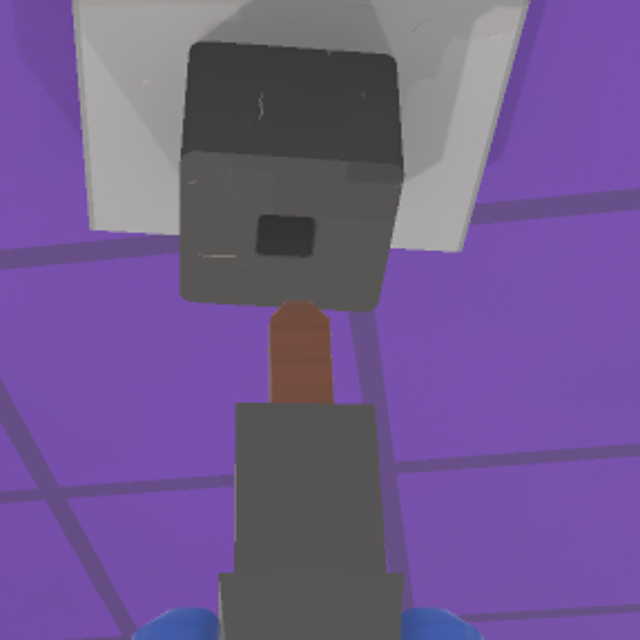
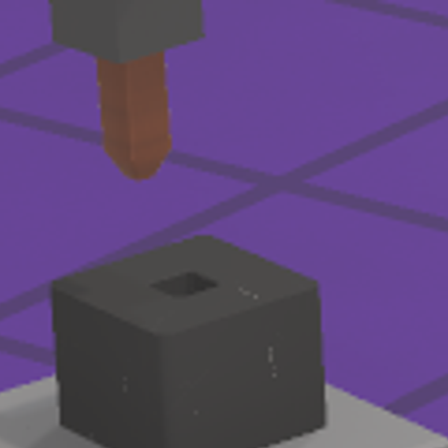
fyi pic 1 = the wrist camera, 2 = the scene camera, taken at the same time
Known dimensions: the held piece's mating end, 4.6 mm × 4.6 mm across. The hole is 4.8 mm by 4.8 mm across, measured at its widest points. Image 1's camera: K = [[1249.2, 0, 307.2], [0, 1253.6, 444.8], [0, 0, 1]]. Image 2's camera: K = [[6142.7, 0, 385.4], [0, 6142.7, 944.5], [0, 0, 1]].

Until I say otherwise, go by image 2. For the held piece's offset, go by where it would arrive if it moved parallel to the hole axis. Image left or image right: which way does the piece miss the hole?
Image left
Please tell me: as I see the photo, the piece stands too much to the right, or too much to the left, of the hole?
Too much to the left
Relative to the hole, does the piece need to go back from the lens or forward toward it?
Back from the lens, 1.4 mm.
